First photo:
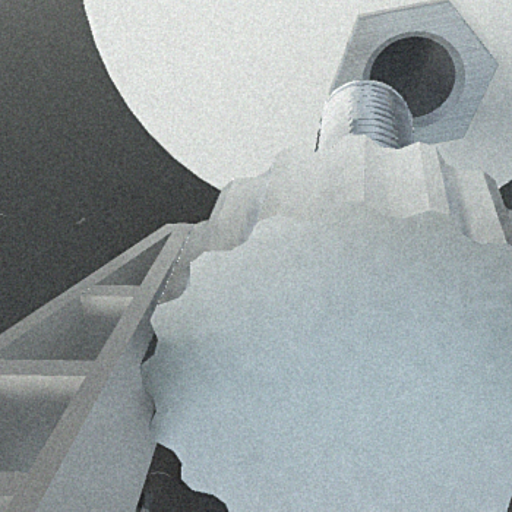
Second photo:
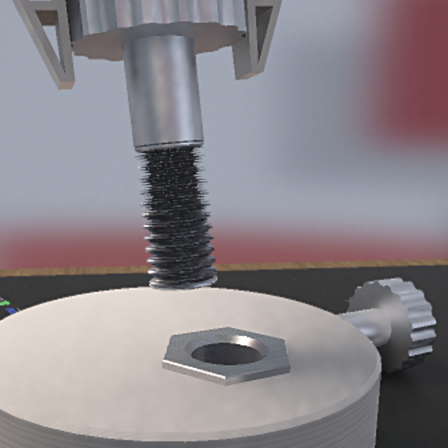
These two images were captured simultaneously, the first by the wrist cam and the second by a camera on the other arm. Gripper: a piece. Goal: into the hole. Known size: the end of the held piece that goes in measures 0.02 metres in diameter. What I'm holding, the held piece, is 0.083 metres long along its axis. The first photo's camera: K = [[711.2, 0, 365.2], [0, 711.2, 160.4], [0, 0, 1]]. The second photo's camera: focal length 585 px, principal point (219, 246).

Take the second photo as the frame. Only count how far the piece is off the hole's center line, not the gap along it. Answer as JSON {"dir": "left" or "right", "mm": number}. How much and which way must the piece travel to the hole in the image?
{"dir": "right", "mm": 12.9}
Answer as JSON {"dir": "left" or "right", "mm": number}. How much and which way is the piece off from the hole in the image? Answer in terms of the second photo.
{"dir": "left", "mm": 12.9}
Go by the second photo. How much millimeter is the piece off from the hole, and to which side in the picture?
12.9 mm to the left
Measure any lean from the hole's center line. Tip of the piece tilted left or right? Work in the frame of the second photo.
Right
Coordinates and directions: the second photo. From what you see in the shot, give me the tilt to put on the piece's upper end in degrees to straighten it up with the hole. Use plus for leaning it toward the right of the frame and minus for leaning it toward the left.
7°
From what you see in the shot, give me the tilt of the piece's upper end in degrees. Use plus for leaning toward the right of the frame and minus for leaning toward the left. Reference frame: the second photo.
-7°
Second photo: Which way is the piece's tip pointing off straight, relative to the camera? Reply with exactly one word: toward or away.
toward
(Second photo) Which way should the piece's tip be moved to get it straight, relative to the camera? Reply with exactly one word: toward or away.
away
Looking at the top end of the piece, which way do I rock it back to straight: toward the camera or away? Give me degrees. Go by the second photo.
Toward the camera, 3°
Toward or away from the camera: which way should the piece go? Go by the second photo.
Away from the camera
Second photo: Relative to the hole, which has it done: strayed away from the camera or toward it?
toward
